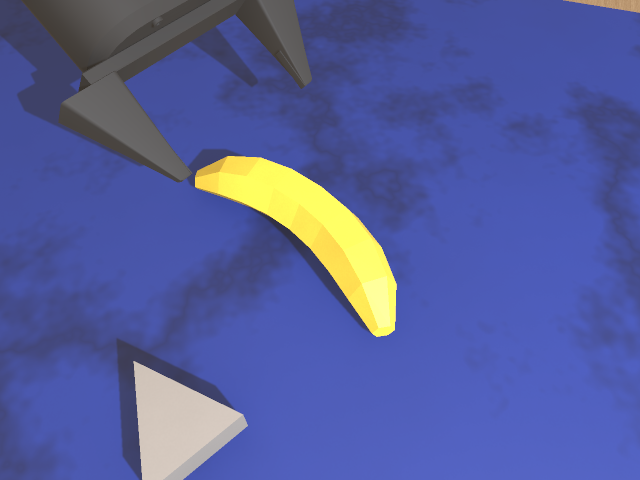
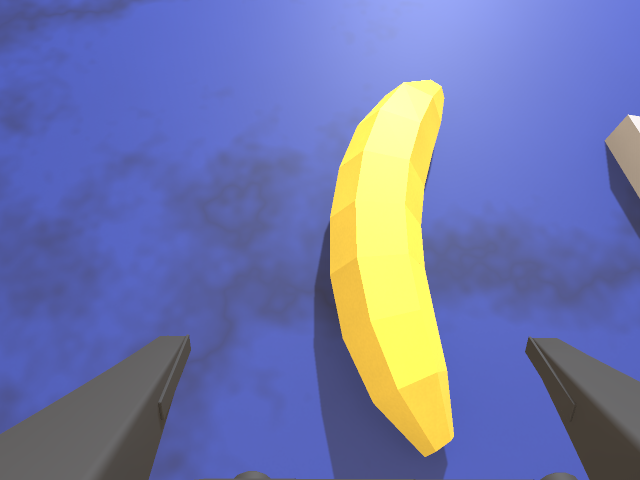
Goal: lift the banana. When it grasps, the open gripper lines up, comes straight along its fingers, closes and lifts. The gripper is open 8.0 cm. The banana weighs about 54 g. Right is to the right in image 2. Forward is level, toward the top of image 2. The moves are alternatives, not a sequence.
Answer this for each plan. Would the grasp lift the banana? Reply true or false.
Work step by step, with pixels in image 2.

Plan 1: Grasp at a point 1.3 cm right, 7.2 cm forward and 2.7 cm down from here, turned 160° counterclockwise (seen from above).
Open fingertips: [277, 128] and [493, 192]
Their height above the table: 0.9 cm
Way in: clear.
The fingers overlap it by 2.3 cm from their tips.
Width at the pads: 2.8 cm
Once gripped, the pads press on it head-on.
Weight: about 54 g
Center of mass: [390, 224]
The pads can hold that.
Answer: true

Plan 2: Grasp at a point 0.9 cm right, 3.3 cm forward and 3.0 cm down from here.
Open fingertips: [252, 261] and [499, 262]
Their height above the table: 0.7 cm
Way in: clear.
The fingers overlap it by 3.0 cm from their tips.
Width at the pads: 2.9 cm
Once gripped, the pads press on it about 5° from head-on.
Weight: about 54 g
Center of mass: [390, 224]
The pads can hold that.
Answer: true

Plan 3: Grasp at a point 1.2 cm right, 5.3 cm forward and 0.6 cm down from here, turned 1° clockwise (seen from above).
Open fingertips: [256, 166] and [525, 171]
Their height above the table: 3.0 cm
Way in: clear.
Between the pads: nothing. They close 0.4 cm to the side of it.
Answer: false

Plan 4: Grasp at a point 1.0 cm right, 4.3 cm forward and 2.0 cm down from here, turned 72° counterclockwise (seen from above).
Open fingertips: [343, 343] and [410, 126]
Their height above the table: 1.6 cm
Way in: a finger hits the banana at [383, 351].
Answer: false

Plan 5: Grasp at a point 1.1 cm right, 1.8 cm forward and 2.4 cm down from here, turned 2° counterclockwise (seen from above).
Open fingertips: [252, 306] and [518, 299]
Their height above the table: 1.2 cm
Way in: clear.
The fingers overlap it by 1.9 cm from their tips.
Width at the pads: 2.8 cm
Once gripped, the pads press on it about 10° from head-on.
Weight: about 54 g
Center of mass: [390, 224]
The pads can hold that.
Answer: true
